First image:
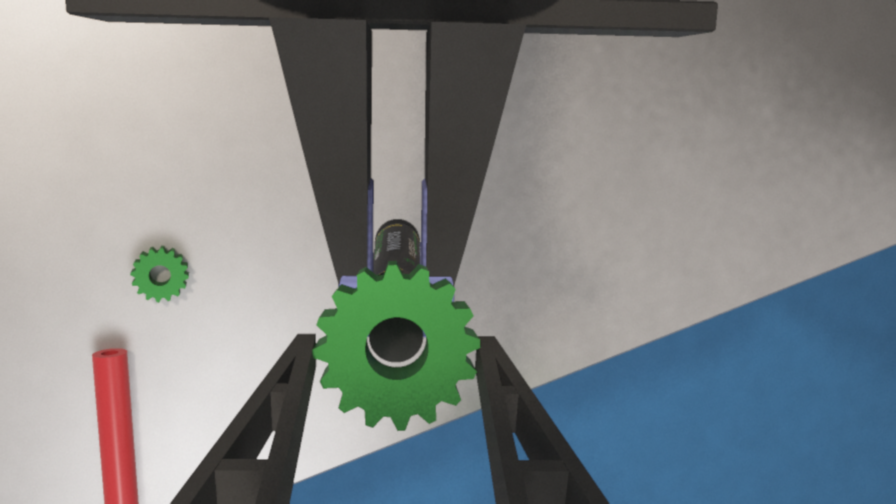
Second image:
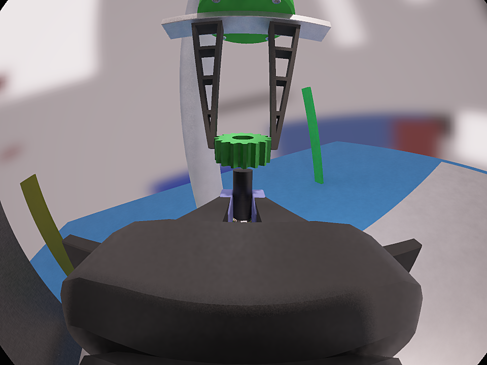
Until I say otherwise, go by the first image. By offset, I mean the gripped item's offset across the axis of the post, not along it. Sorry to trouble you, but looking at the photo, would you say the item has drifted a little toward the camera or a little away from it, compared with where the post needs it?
toward
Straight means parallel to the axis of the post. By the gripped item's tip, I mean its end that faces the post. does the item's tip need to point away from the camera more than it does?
no
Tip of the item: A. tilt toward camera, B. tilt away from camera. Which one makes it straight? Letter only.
A
